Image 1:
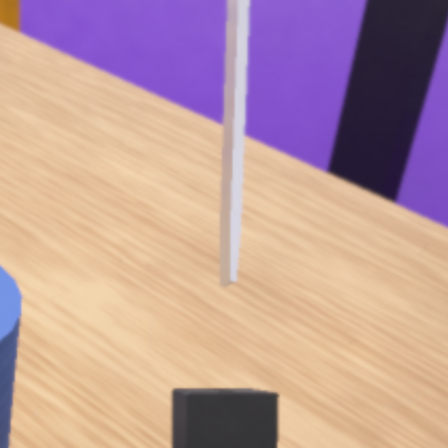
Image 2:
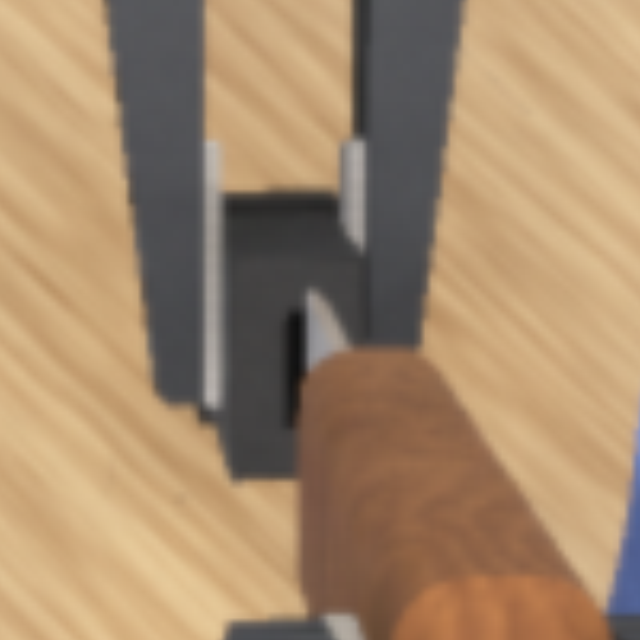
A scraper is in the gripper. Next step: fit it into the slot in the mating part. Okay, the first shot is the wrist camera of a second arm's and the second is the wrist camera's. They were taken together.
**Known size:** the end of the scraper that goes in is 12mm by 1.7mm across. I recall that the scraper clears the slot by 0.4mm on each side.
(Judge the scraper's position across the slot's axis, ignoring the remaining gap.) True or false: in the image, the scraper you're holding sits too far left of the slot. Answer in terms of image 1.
False

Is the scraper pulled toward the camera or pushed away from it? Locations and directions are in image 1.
pulled
